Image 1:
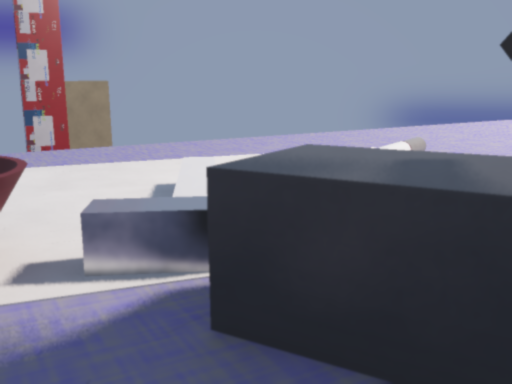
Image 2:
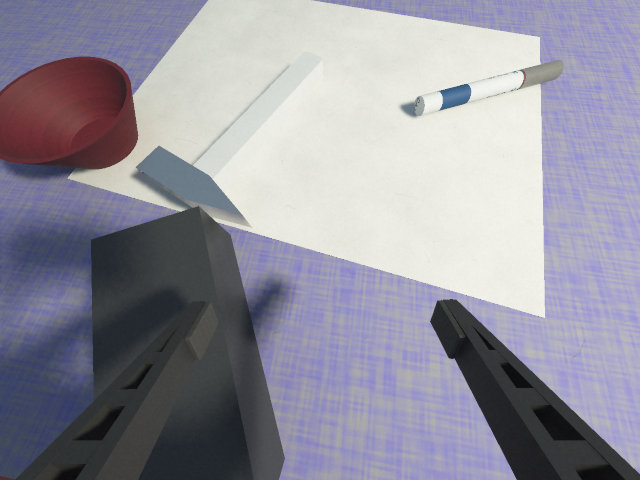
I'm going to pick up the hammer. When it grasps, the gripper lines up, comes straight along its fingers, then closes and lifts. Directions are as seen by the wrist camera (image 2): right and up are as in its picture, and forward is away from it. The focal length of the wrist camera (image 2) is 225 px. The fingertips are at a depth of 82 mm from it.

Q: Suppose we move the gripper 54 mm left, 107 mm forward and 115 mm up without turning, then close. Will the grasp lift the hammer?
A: Yes.

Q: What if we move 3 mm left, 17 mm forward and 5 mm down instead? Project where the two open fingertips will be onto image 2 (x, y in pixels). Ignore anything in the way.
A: [226, 311] and [406, 310]

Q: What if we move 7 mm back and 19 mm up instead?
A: [206, 262] and [442, 260]

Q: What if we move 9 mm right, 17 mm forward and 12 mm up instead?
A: [252, 273] and [433, 271]

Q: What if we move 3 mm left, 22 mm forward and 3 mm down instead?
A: [232, 303] and [403, 301]
